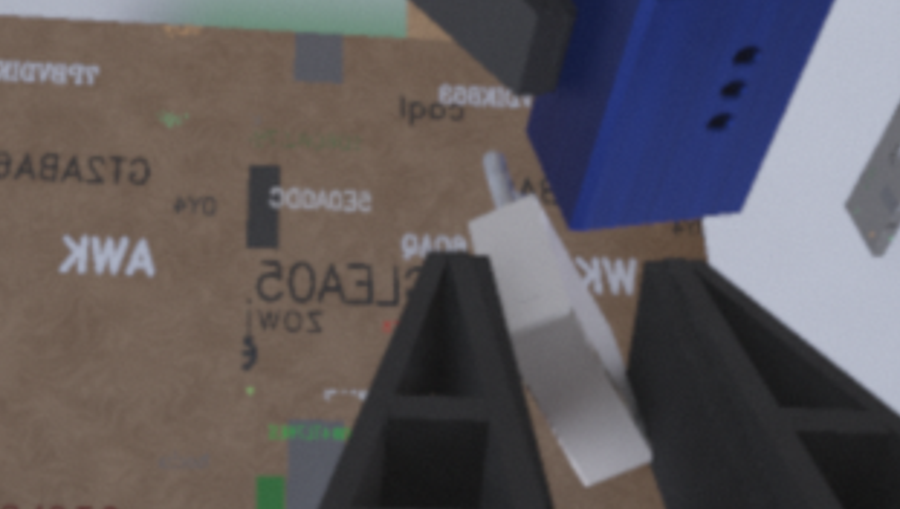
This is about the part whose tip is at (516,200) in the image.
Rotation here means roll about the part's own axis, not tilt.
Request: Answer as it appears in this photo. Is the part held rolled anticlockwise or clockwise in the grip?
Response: anticlockwise
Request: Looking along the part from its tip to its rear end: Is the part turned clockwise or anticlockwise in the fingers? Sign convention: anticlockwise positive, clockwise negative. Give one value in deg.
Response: -31
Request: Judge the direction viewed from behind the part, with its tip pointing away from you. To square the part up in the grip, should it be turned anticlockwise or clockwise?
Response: clockwise
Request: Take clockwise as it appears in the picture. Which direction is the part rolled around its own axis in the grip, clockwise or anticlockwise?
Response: anticlockwise
